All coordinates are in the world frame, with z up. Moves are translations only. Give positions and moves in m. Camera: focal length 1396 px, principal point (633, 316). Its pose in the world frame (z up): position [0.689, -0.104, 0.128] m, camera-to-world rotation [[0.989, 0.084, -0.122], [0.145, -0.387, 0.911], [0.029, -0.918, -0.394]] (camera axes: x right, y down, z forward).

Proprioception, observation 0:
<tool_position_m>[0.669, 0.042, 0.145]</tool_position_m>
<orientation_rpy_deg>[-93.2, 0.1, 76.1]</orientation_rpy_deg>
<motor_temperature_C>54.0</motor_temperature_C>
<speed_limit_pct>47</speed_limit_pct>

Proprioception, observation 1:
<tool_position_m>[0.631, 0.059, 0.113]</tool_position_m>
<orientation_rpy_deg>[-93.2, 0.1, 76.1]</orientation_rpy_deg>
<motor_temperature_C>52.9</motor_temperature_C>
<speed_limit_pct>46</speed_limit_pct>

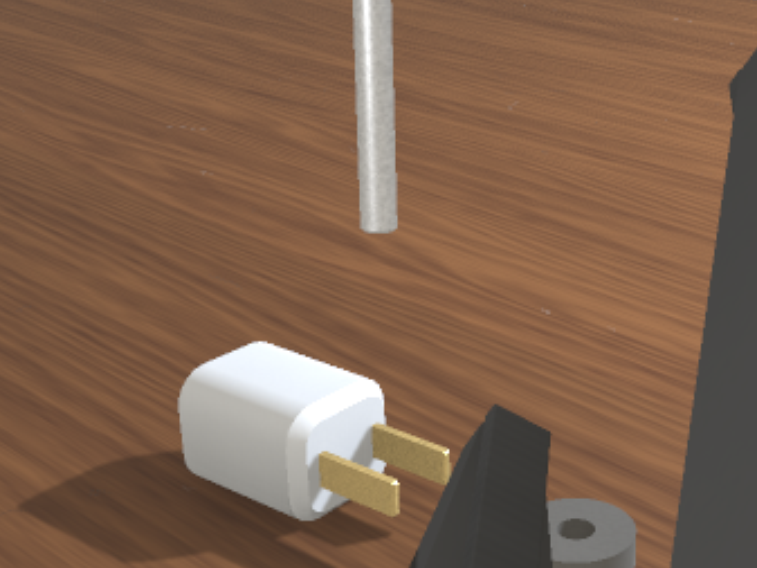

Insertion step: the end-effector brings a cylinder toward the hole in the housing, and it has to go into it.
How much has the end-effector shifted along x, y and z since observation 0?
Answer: [-0.038, 0.017, -0.032]
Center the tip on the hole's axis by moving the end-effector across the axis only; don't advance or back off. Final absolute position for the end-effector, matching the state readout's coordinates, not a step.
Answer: [0.657, 0.053, 0.113]
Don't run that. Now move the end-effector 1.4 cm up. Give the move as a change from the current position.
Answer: [0.000, 0.000, 0.014]
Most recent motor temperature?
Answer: 52.9 C
